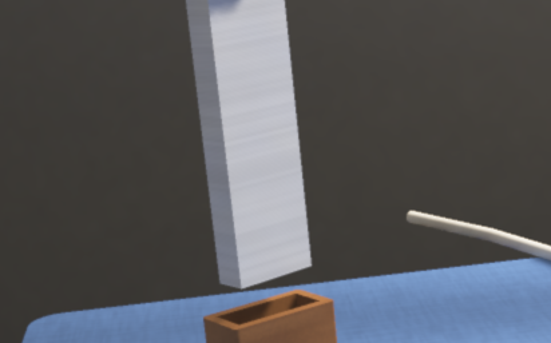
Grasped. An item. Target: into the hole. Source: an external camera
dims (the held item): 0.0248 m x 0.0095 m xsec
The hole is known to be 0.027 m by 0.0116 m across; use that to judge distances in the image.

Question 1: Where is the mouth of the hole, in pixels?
[268, 308]
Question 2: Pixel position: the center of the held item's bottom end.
[266, 274]
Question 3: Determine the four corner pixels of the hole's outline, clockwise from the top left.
[216, 316], [296, 293], [320, 300], [238, 325]
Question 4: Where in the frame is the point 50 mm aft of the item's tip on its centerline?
[246, 94]
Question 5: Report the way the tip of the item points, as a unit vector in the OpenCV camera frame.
[0.11, 0.96, 0.26]
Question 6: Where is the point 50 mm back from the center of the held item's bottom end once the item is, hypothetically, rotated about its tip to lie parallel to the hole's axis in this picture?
[247, 94]
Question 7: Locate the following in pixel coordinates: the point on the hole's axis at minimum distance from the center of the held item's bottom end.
[264, 274]
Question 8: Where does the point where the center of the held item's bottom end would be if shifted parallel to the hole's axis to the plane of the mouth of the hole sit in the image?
[269, 308]
